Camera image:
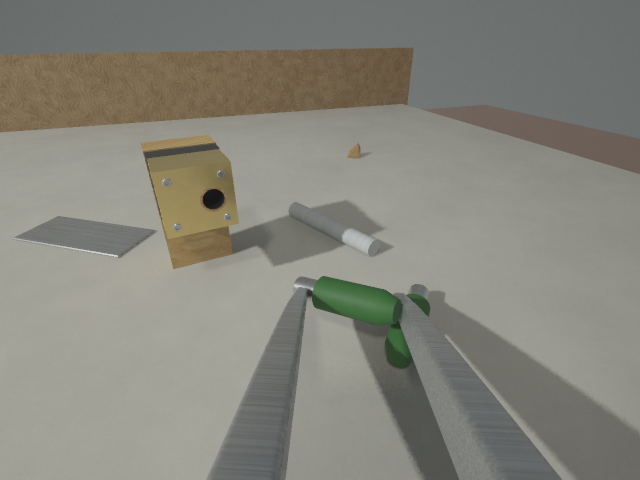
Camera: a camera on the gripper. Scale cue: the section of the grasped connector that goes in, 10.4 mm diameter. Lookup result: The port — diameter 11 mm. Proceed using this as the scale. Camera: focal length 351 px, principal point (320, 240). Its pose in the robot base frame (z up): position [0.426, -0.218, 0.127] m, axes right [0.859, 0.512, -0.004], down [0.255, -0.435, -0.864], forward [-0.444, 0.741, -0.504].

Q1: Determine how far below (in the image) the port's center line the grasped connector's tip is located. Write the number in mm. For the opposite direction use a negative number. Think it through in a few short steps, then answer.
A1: Leading end at (297, 286), port at (213, 199)
Gap along the axis ≈ 42.2 mm
Pushed straight in, it lands at (267, 246)
Its miss has a component of 57.2 px toward the bottom of the picture
Scale that way ≈ 1.66 px/mm
Offset = 57.2 / 1.66 = 34.5 mm
=> 34.5
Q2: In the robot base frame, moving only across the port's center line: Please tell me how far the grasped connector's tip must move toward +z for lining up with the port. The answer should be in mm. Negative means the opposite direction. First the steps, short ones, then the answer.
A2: Move to the right ≈ -25.7 mm, along [0.53, 0.85, 0.00]
Move toward the bottom of the picture ≈ -34.5 mm, along [0.00, 0.00, -1.00]
z: -25.7 × 0.0 + -34.5 × -1.0 = 34.5 mm
=> 34.5
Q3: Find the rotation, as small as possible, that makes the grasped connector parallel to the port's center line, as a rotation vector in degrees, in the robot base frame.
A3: [5, 8, -30]
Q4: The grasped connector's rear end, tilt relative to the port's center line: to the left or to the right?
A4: right
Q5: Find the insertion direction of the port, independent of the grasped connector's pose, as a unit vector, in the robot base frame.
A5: [-0.85, 0.53, 0.00]
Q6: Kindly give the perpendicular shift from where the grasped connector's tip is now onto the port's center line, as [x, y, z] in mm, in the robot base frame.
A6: [-13.6, -21.6, 34.6]
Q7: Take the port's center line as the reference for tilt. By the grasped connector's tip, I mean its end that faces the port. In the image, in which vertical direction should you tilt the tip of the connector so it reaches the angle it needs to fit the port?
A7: Up
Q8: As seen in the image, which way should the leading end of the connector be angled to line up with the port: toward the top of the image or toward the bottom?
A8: top
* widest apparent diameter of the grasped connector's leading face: 15 px
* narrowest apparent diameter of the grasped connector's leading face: 8 px
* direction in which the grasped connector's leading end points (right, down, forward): [-0.83, -0.13, 0.54]
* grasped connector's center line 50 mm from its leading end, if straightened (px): (351, 359)
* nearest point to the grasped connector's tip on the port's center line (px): (236, 236)
